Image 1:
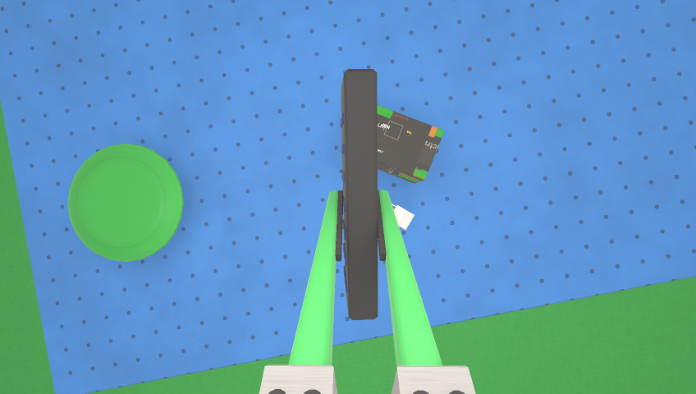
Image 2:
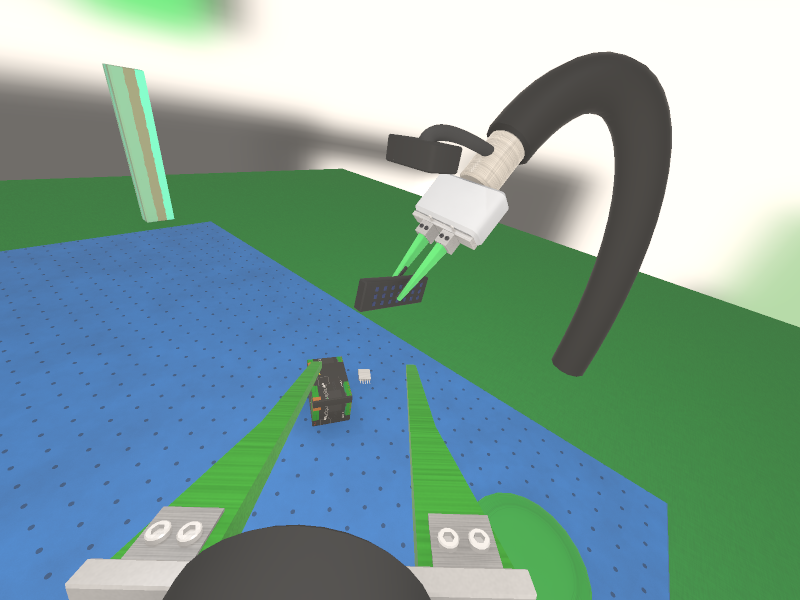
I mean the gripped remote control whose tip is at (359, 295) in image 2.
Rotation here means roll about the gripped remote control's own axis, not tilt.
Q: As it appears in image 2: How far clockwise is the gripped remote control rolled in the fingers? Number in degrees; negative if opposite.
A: -4

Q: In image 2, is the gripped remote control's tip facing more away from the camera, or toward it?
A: toward
